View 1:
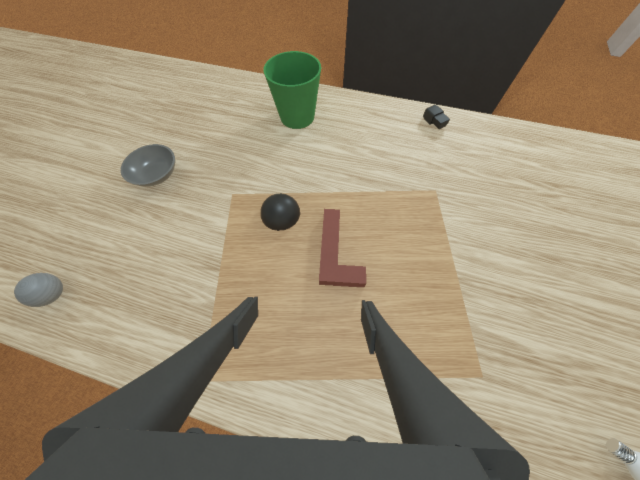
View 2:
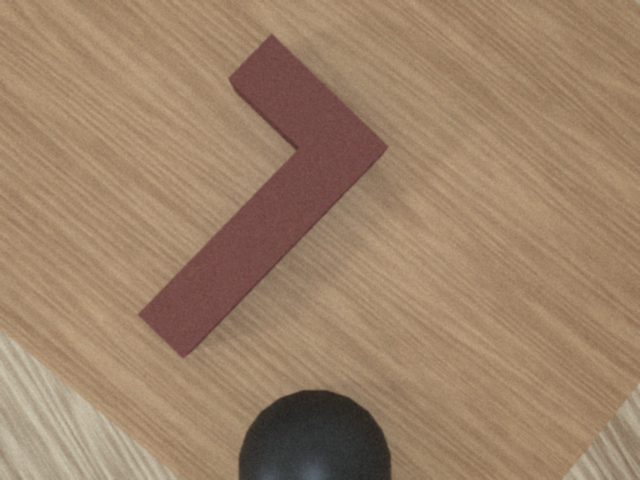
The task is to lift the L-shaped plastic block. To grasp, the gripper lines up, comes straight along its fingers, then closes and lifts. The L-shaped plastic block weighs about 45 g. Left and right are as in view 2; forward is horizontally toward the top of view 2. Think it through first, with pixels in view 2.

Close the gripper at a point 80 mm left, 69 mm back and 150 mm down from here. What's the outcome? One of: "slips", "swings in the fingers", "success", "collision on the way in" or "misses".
Open fingertips: (216, 154) and (346, 271)
Their height above the table: 11 mm
Way in: clear.
The fingers overlap it by 11 mm from their tips.
Width at the pads: 21 mm
Once gripped, the pads press on it head-on.
Weight: about 45 g
Center of mass: (271, 196)
The pads can hold that.
Answer: success
